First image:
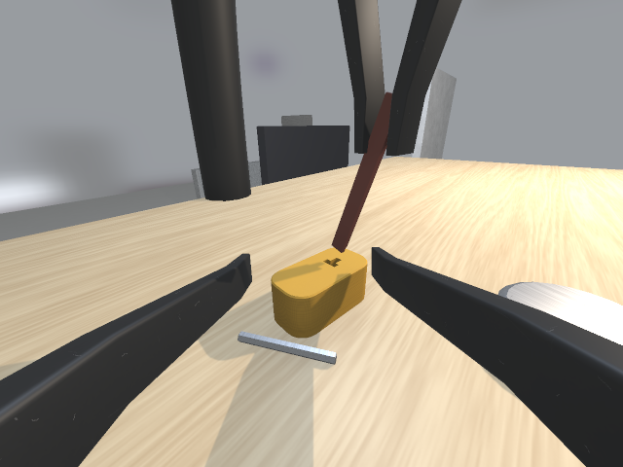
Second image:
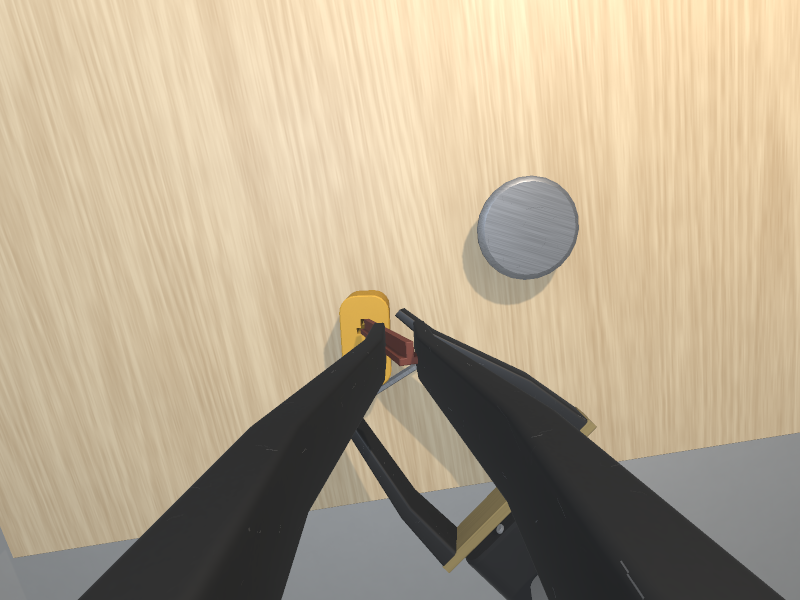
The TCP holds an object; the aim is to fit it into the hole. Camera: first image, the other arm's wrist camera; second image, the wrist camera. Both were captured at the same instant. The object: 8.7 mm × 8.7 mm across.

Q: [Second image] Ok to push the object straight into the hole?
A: Not yet. Tilt the object's tail end 16° left and 6° down in the image, pivoting on its leading end. Move the object 2.7 mm left and 2.8 mm down in the image. Then slide it straight in.
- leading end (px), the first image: (340, 247)
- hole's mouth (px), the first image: (334, 261)
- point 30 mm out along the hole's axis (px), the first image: (335, 216)
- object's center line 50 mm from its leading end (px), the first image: (370, 170)
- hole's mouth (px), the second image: (364, 326)
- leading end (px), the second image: (366, 325)
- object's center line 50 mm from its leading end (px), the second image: (386, 338)
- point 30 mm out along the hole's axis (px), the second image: (359, 338)
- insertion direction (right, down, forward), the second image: [-0.01, -0.16, 0.99]
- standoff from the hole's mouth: 9.8 mm
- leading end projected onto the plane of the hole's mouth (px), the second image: (368, 322)
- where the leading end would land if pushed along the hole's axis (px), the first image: (340, 261)
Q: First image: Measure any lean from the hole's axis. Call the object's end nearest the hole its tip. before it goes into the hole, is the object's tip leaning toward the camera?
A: no
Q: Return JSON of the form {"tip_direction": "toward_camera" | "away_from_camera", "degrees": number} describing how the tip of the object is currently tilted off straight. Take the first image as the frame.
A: {"tip_direction": "away_from_camera", "degrees": 7}
